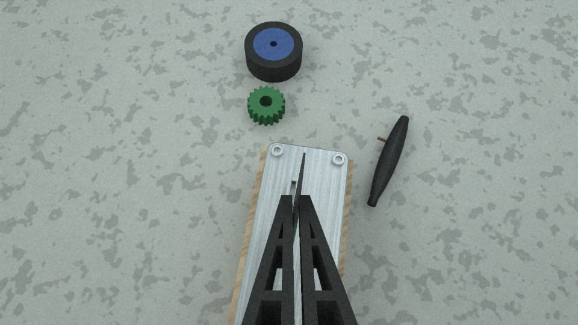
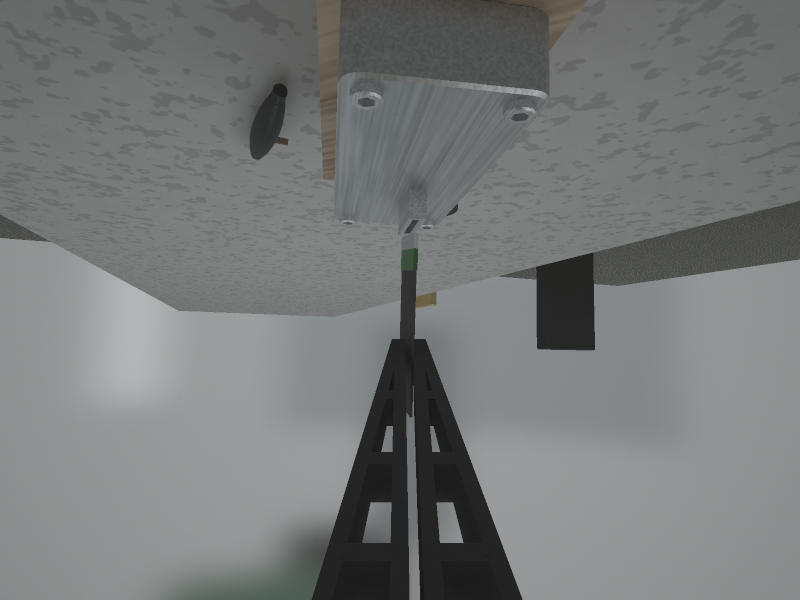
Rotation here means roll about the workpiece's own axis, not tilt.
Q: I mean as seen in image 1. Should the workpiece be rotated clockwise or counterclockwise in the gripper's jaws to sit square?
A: counterclockwise
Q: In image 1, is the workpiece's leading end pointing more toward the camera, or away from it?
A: away
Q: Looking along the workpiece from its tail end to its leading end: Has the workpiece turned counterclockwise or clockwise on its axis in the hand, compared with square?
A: clockwise
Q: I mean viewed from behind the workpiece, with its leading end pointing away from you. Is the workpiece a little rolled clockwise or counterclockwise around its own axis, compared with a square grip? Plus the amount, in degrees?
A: 10° clockwise
